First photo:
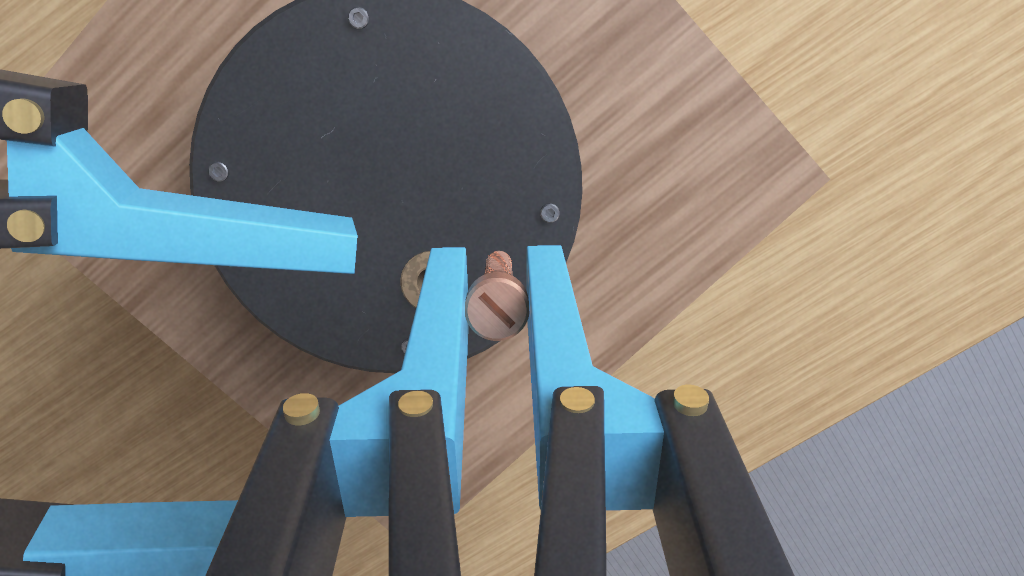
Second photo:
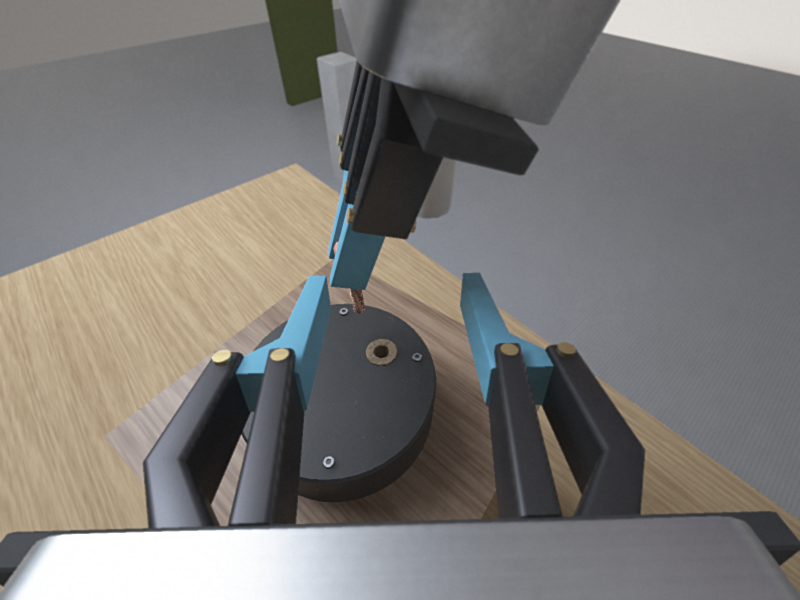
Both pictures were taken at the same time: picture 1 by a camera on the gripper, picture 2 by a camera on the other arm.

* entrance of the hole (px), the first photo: (431, 283)
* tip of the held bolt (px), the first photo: (498, 263)
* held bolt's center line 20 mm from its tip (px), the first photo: (498, 282)
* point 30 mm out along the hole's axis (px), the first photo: (419, 320)
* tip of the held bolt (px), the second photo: (359, 309)
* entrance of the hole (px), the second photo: (381, 351)
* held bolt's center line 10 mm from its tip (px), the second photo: (356, 296)
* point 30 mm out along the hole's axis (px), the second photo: (379, 313)
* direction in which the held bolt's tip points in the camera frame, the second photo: [0.04, 0.66, 0.75]
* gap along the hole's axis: 14.7 mm
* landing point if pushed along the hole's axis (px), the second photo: (361, 327)
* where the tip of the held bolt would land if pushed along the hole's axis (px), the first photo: (498, 248)

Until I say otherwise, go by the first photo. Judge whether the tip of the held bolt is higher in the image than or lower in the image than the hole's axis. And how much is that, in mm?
8.7 mm higher

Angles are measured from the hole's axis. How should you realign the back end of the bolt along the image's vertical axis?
Tilt it down

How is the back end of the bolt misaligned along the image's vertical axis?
Tilted up
